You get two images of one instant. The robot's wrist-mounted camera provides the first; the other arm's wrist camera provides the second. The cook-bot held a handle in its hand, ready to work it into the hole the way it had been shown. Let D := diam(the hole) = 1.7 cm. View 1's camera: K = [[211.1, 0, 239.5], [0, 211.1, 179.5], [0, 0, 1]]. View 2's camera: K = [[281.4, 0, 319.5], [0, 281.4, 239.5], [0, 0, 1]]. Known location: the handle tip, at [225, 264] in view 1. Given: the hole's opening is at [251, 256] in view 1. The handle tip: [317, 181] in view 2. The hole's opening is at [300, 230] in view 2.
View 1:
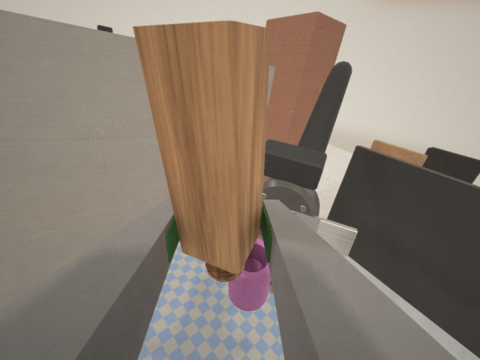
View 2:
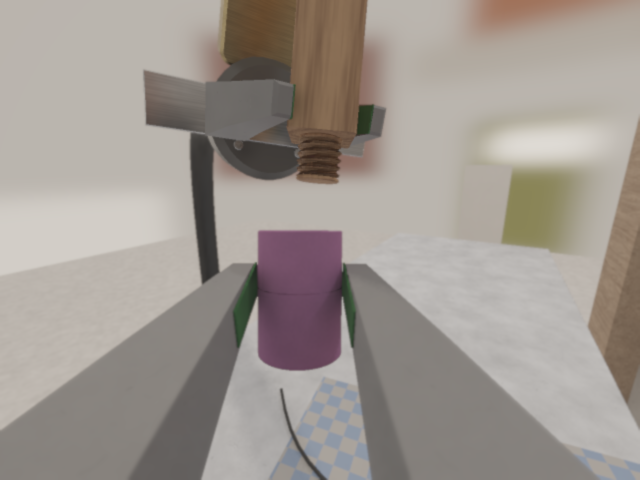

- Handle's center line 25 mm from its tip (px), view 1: [222, 218]
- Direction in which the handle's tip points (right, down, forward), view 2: [-0.08, 0.99, 0.09]
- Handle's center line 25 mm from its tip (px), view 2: [323, 109]

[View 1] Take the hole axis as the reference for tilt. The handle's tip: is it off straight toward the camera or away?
Toward, by 5°.
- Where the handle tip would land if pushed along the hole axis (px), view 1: [225, 286]

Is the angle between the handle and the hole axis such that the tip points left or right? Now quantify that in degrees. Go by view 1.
3° right

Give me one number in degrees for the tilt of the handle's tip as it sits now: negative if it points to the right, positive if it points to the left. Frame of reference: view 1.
-3°

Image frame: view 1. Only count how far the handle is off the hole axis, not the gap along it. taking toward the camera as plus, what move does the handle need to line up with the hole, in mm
-16 mm

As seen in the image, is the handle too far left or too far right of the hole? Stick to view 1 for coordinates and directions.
Too far left
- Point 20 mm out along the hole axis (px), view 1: [254, 231]
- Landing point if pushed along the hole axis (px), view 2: [317, 230]
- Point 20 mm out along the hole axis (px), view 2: [300, 160]
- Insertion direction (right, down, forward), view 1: [-0.03, 0.79, 0.61]
